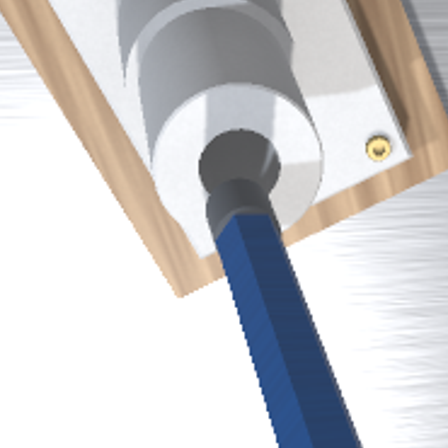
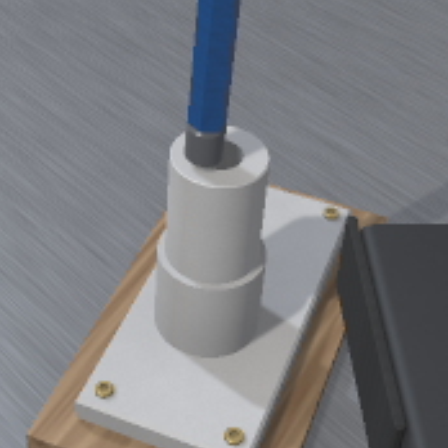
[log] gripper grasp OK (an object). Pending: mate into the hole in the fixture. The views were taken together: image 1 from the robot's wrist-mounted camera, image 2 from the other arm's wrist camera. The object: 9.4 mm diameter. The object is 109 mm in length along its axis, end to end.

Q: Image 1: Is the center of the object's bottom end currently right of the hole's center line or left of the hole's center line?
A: left

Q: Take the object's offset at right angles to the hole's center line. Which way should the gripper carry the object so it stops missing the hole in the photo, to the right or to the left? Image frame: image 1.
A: It should carry it to the right.

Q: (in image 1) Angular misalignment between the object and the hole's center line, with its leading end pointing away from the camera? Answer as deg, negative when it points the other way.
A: -1

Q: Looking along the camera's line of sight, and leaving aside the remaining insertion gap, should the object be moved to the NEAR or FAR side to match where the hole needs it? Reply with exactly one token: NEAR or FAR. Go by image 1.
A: NEAR

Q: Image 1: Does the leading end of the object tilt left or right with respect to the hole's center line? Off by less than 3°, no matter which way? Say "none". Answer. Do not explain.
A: none

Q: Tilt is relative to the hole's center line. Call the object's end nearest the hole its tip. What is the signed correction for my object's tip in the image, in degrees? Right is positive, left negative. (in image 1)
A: 2°

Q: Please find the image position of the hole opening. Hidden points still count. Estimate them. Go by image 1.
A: [239, 168]

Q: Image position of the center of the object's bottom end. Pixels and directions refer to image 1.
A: [237, 206]

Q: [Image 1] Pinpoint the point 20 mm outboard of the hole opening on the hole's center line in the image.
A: [258, 232]

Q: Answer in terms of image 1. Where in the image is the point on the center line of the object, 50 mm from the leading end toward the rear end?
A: [304, 400]

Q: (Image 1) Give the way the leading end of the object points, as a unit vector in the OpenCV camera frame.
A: [-0.25, -0.61, 0.75]

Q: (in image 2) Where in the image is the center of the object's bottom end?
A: [203, 156]

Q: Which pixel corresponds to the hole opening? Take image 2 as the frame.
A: [219, 154]

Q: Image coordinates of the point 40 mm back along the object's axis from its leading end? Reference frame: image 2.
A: [217, 17]

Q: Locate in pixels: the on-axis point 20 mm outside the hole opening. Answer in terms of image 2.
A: [225, 86]

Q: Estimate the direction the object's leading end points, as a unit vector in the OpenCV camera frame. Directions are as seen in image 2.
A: [-0.03, 0.78, 0.63]

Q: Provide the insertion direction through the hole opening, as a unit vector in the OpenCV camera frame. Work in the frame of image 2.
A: [-0.01, 0.80, 0.60]

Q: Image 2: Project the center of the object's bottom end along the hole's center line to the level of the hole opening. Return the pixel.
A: [203, 161]

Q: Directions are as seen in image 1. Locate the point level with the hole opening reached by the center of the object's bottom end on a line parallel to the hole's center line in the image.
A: [235, 201]

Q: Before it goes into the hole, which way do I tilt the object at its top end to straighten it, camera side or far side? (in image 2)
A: Far side

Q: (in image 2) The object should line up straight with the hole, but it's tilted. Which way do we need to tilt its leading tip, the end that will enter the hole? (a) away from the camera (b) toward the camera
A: b

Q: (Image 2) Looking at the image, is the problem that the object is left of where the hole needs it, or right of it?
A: It's left of it.
